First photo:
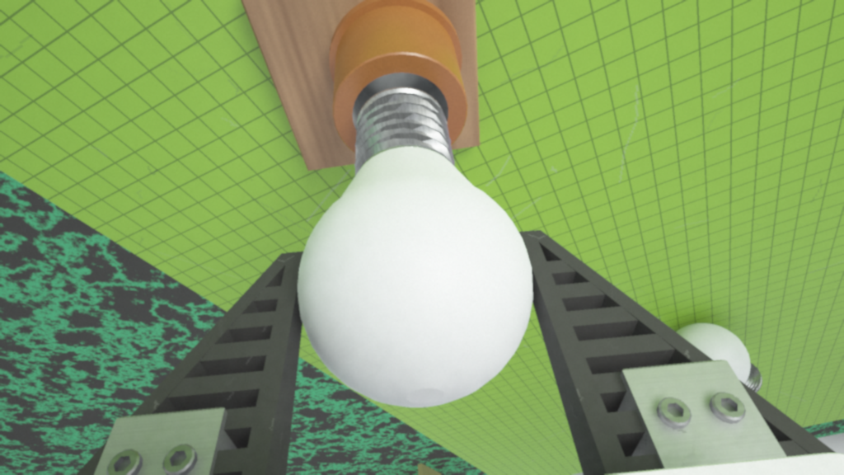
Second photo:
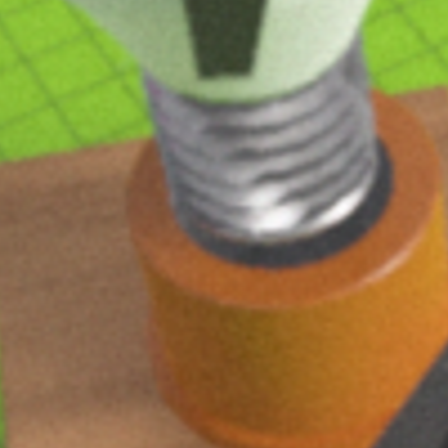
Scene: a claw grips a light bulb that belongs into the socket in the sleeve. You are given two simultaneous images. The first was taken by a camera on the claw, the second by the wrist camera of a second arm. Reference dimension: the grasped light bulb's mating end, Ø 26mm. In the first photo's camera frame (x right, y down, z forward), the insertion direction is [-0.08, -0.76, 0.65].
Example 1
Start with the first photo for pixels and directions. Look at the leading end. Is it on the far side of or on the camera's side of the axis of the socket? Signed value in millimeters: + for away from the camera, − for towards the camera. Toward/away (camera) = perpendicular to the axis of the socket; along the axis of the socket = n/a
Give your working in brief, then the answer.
The first photo: leading end at (401, 124), socket at (400, 116)
The second photo: leading end at (273, 167), socket at (283, 183)
Let g be the gap along the axis, d the offset away from the first photo's camera, and s the offset to the right in the first photo
s ≈ -0.1 mm
In the first photo it looks 2.2 mm out along the axis: 0.58 g + 0.82 d = 2.2
In the second photo it looks -0.7 mm across the axis (right is positive): -1.0 d - 0.07 s = -0.7
Solving: g = 2.8 mm, d = 0.7 mm
So: 0.7
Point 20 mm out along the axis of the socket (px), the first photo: (405, 162)
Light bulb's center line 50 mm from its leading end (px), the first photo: (413, 264)
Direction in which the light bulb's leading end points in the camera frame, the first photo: [-0.08, -0.76, 0.64]
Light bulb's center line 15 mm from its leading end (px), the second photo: (257, 82)
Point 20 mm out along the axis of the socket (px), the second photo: (261, 69)
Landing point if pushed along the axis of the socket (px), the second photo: (276, 183)
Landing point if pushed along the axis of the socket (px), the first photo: (400, 118)

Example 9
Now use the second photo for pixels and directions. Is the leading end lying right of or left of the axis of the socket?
Left

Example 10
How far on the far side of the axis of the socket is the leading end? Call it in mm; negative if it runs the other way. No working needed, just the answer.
0.2
